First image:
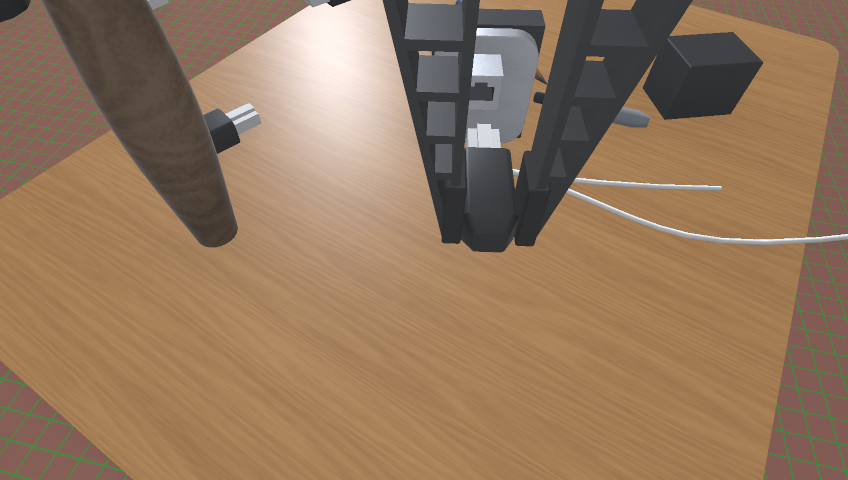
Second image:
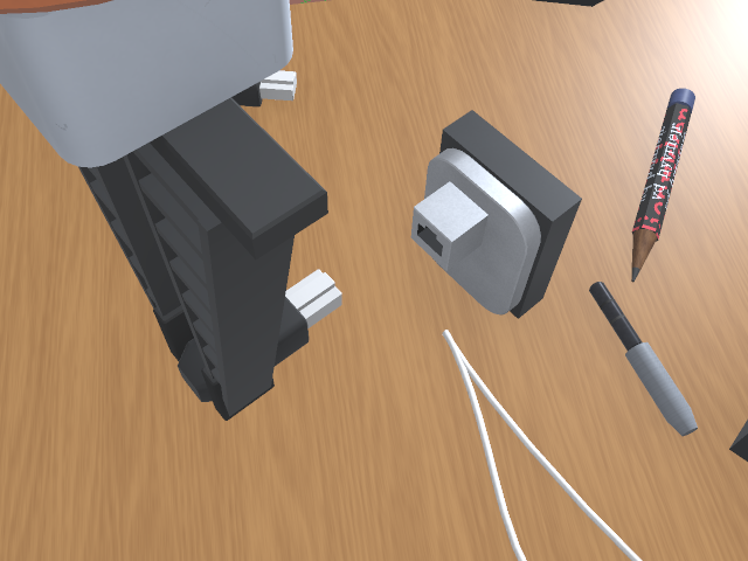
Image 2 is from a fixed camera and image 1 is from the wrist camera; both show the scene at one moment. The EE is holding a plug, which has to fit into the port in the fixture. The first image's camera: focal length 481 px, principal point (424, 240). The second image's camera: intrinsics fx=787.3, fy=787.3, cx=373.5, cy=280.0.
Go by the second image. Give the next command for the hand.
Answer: Move the plug 6.7 mm toward the bottom of the picture and 8.9 mm further from the camera. Then slide it straight in.
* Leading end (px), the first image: (482, 135)
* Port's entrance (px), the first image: (480, 93)
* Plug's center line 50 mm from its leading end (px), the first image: (489, 238)
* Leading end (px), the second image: (330, 286)
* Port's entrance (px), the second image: (429, 240)
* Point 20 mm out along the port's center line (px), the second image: (385, 272)
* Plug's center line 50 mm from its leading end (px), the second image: (194, 380)
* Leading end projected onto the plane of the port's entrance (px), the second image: (427, 217)
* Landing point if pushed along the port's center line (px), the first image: (477, 72)
